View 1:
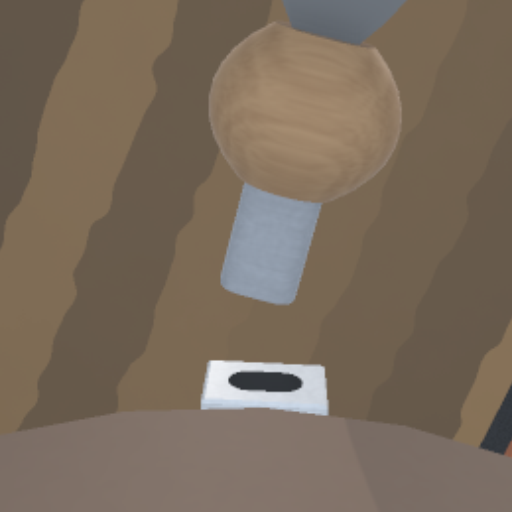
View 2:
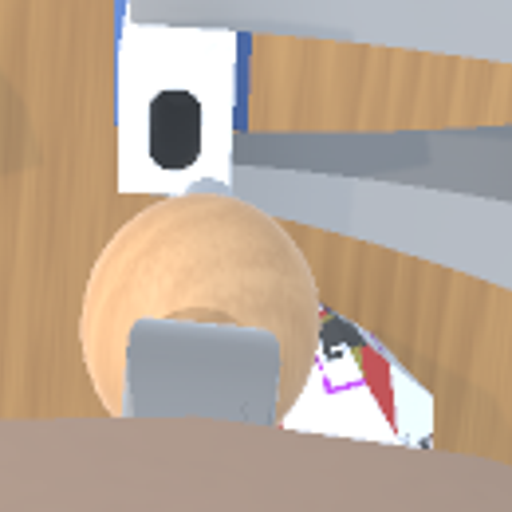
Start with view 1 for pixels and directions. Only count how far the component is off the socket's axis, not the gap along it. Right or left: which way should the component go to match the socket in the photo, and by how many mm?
Right, 1.5 mm
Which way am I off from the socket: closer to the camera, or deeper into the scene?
Closer to the camera.
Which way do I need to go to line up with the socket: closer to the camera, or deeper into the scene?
Deeper into the scene.
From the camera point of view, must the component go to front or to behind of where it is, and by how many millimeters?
To behind, 3.3 mm
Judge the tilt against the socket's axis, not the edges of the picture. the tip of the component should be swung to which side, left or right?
right
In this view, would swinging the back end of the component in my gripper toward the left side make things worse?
No
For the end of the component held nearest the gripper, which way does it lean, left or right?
right
